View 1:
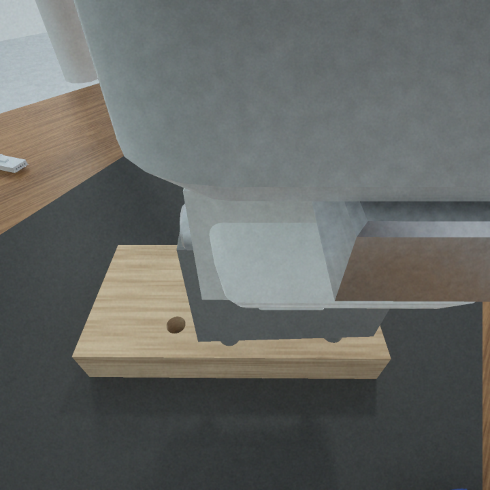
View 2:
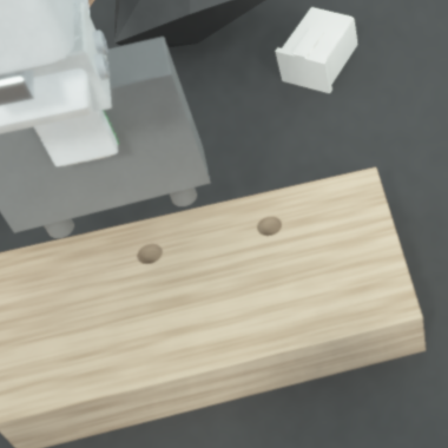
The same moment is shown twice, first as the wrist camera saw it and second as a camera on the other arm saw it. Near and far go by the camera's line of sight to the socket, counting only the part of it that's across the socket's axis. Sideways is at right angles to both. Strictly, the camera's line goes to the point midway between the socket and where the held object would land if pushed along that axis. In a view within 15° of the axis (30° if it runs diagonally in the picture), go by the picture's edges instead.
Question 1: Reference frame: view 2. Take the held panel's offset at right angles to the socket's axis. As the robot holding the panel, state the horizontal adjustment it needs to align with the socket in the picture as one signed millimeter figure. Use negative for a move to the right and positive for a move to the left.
-20.3 mm

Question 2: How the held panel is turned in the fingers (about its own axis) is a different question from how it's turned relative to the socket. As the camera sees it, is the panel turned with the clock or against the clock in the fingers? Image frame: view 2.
against

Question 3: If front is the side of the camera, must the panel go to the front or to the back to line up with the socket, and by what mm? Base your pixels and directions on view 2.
To the front, 14.6 mm.

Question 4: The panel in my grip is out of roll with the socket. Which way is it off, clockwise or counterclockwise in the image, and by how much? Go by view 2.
Counterclockwise, by 2°.

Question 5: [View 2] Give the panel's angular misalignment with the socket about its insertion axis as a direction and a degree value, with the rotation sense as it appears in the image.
anticlockwise 2 deg
